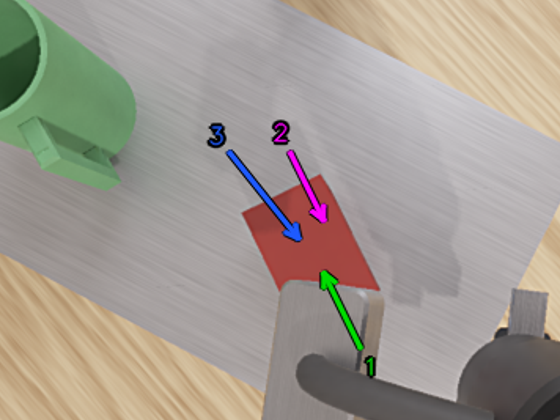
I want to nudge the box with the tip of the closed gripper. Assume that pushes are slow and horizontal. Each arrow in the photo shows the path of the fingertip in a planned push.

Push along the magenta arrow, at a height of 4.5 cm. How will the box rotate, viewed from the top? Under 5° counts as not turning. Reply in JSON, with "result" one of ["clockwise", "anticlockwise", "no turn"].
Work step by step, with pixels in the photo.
The push goes from (290, 152) to (323, 219).
In the photo, it goes mostly down.
The center of mass is at (315, 254). Projected to the push's height, it's at (311, 252).
The push's line passes right of the center of mass.
Pushing down, right of the center of mass, turns it clockwise.
Answer: {"result": "clockwise"}
